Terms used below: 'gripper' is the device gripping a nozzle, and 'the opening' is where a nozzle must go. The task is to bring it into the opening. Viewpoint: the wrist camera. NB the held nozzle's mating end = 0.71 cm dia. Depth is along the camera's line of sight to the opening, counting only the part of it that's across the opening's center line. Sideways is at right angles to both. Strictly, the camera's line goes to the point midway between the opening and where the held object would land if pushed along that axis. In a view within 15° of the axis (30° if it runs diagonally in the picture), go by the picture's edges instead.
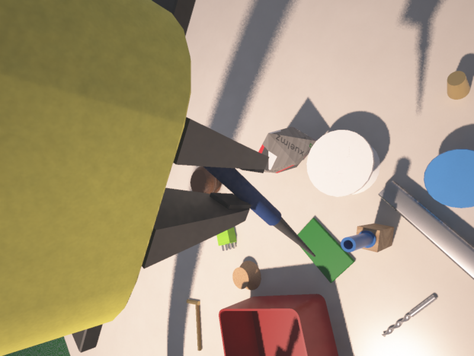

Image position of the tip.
(314, 255)
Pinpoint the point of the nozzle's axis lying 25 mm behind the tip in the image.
(295, 237)
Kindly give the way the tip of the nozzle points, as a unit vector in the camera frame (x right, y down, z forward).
[0.61, 0.58, 0.55]
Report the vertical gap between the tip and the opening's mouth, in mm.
62
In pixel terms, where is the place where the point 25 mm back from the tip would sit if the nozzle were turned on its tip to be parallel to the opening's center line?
(295, 261)
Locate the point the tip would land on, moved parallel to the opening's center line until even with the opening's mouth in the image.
(348, 245)
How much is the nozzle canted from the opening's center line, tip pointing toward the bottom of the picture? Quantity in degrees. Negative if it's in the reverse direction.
31
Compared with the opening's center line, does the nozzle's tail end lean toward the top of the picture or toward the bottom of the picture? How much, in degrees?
31° up
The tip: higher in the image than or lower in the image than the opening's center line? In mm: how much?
1 mm lower
